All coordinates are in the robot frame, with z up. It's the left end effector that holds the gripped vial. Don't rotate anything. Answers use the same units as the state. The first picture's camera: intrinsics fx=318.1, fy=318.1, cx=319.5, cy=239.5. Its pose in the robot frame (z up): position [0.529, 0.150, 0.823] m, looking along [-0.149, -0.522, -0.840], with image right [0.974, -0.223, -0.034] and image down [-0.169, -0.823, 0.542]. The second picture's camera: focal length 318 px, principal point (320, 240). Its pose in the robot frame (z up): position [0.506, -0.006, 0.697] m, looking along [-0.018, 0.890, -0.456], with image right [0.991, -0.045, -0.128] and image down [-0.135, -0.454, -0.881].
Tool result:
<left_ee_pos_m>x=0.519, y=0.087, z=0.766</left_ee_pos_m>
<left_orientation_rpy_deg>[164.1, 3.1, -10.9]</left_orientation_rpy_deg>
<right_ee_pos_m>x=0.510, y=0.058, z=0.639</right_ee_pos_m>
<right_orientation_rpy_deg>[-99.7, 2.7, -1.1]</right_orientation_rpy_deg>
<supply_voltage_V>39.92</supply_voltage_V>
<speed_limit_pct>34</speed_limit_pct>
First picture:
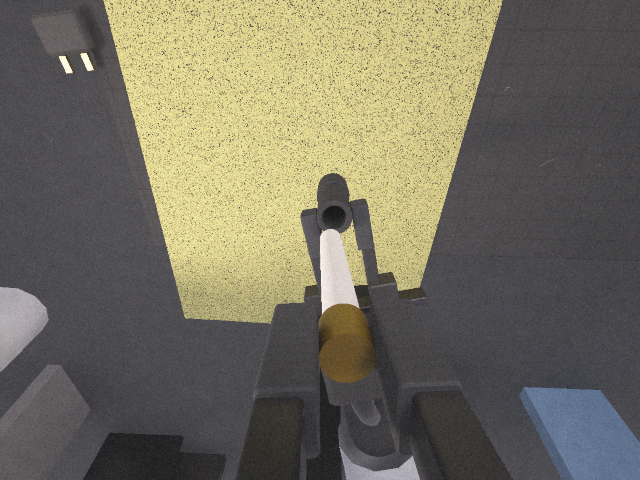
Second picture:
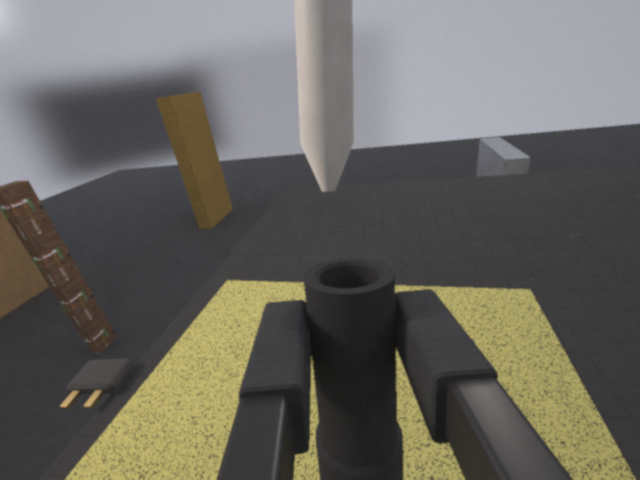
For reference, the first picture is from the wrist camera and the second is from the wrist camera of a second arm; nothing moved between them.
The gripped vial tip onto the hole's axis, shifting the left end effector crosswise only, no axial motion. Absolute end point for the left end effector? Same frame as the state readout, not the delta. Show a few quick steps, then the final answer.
Now at x=0.519, y=0.087, z=0.766
Move by x=0.003, y=0.002, z=-0.001
x: 0.519 + 0.003 = 0.522
y: 0.087 + 0.002 = 0.089
z: 0.766 - 0.001 = 0.765
Final answer: x=0.522, y=0.089, z=0.765
